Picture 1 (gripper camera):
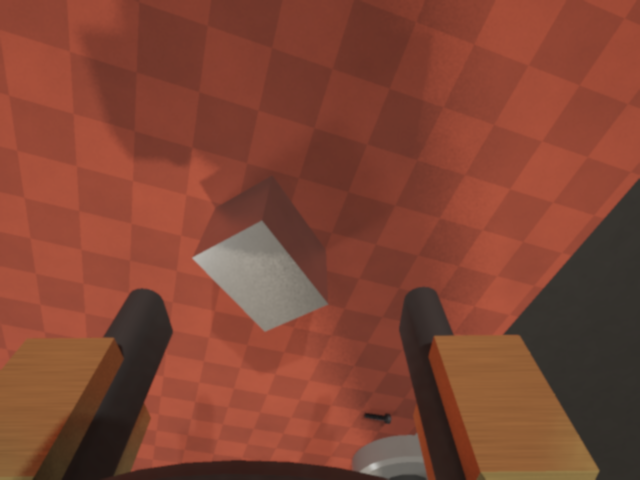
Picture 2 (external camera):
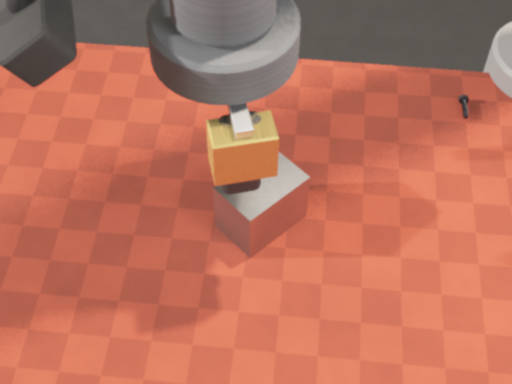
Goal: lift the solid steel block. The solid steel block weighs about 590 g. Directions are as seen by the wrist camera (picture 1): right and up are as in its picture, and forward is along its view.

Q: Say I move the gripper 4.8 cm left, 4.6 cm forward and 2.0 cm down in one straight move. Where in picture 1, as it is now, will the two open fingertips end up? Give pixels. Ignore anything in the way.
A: (103, 338) and (270, 337)

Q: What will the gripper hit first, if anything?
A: Nothing

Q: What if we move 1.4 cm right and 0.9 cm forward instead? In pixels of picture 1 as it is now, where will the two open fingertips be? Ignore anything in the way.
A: (220, 309) and (435, 307)

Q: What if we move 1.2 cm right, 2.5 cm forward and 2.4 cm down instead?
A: (226, 364) and (418, 363)

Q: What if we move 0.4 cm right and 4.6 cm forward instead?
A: (221, 293) and (387, 292)

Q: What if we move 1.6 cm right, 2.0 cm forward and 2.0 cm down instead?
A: (233, 355) and (430, 354)

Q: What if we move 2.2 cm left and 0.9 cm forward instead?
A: (114, 309) and (330, 308)

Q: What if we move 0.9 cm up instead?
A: (170, 285) and (402, 284)
